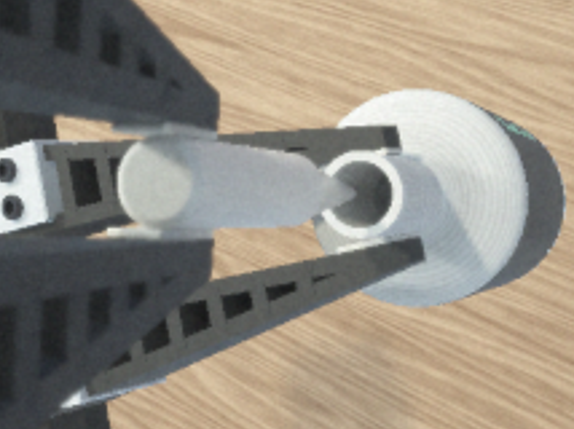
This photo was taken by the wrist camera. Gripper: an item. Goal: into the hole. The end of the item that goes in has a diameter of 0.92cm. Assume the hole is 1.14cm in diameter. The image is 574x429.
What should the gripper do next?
It's lined up and straight, so push it straight in.
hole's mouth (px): [359, 194]
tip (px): [350, 193]
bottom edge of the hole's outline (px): [357, 228]
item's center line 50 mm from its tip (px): [237, 186]
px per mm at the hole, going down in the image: 6.0
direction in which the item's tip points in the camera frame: [0.40, 0.03, 0.92]
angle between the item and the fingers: 0°
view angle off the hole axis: 16°
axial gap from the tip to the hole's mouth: 5.3 mm
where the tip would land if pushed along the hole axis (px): [359, 194]
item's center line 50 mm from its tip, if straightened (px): [237, 186]
